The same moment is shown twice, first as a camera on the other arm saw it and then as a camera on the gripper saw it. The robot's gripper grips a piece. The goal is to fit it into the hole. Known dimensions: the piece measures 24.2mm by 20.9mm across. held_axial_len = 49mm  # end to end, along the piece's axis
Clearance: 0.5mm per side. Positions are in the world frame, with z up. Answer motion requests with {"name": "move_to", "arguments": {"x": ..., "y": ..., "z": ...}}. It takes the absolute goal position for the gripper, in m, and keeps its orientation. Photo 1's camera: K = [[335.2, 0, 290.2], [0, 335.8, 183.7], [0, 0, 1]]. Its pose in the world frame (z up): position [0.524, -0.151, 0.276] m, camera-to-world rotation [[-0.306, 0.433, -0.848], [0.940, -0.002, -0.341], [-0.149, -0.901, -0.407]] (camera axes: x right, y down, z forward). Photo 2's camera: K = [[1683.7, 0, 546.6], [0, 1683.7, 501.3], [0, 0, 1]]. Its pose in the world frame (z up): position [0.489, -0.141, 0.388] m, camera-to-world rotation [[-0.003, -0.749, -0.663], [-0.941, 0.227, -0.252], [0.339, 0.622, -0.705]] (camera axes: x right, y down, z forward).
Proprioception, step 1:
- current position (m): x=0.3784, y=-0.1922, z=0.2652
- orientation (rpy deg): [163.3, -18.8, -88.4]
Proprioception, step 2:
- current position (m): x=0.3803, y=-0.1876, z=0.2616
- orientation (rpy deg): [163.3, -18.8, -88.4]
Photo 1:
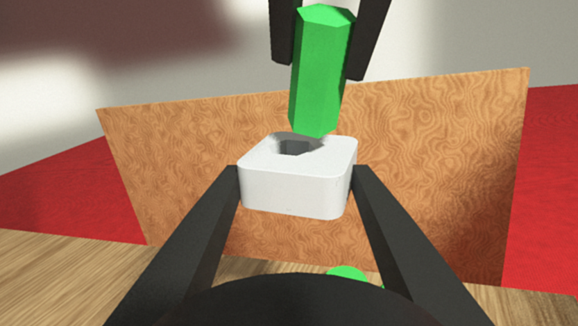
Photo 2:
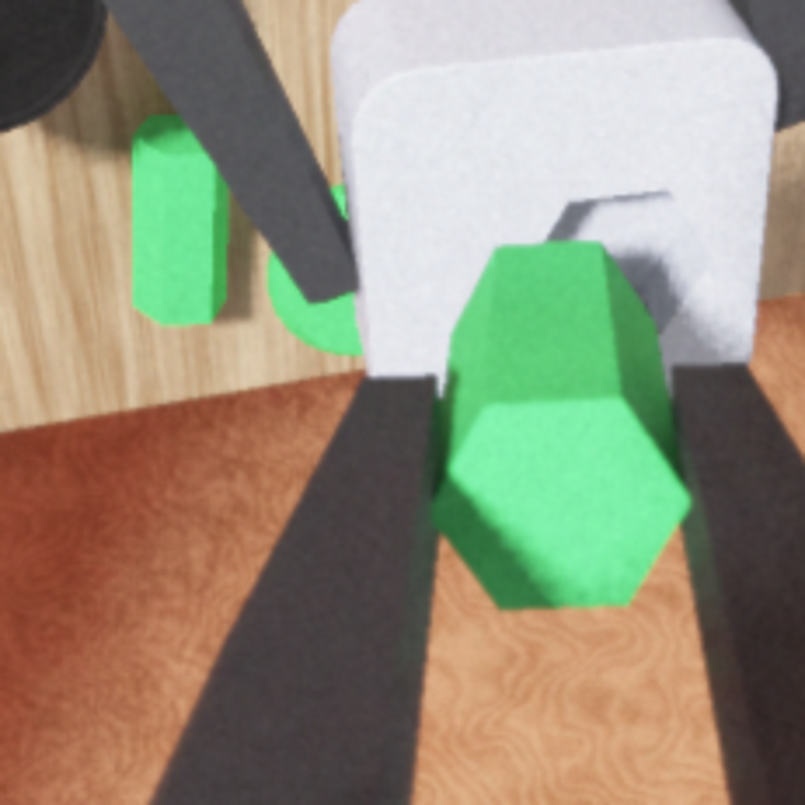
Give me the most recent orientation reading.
[163.3, -18.8, -88.4]

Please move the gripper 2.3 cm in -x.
{"name": "move_to", "arguments": {"x": 0.3573, "y": -0.1876, "z": 0.2616}}

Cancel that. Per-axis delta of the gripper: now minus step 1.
x=0.0019, y=0.0046, z=-0.0036
